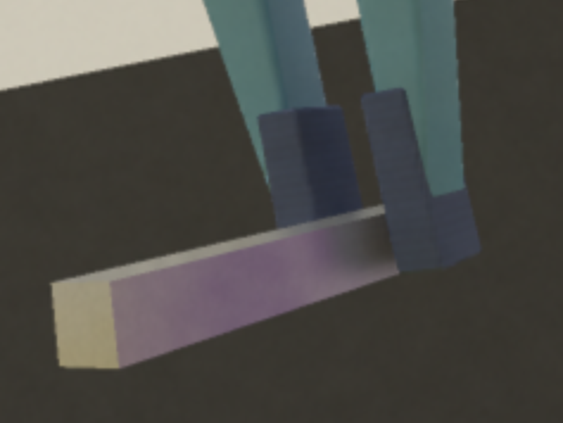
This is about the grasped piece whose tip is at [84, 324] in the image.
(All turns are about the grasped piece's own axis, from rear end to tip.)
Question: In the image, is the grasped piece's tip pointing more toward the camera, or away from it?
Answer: Toward
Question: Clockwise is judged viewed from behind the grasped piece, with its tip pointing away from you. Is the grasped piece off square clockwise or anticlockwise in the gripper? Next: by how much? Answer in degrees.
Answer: 3° anticlockwise
